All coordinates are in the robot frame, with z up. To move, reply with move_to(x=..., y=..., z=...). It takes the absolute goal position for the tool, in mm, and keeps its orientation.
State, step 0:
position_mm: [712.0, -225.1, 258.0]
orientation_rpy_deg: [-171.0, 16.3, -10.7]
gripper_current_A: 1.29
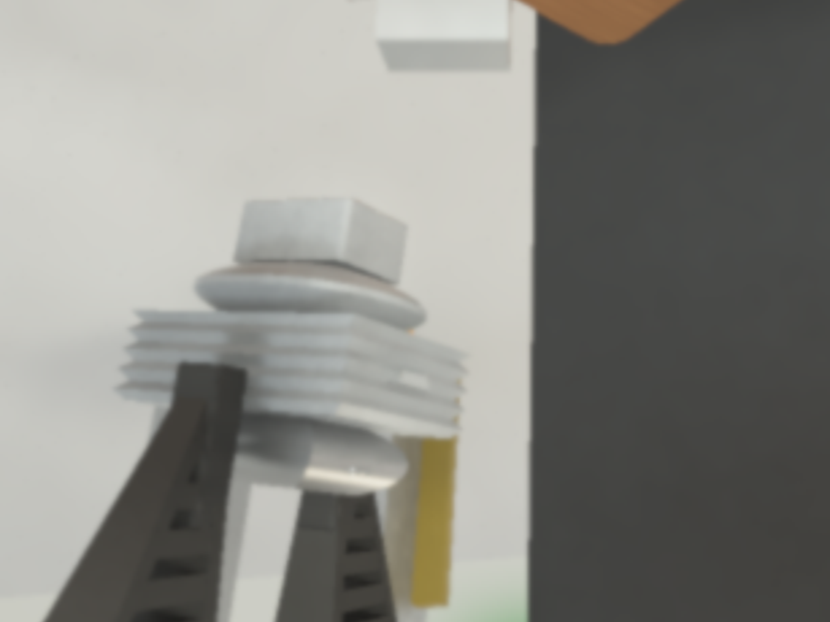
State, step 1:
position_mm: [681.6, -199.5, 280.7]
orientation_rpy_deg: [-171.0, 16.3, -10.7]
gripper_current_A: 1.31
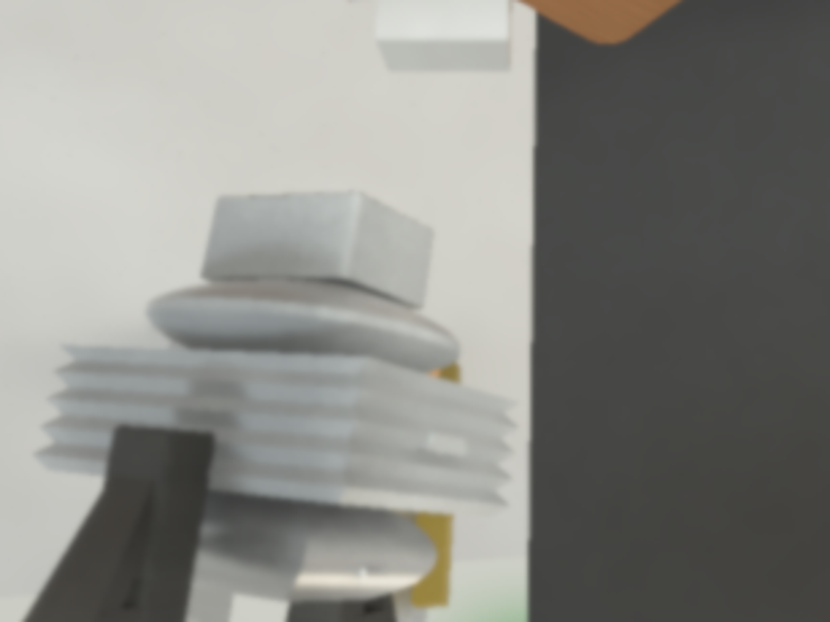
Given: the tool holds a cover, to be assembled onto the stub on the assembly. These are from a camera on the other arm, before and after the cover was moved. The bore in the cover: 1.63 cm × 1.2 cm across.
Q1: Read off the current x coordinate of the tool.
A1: 681.6 mm
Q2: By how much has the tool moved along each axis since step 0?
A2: [-30.4, 25.6, 22.7]
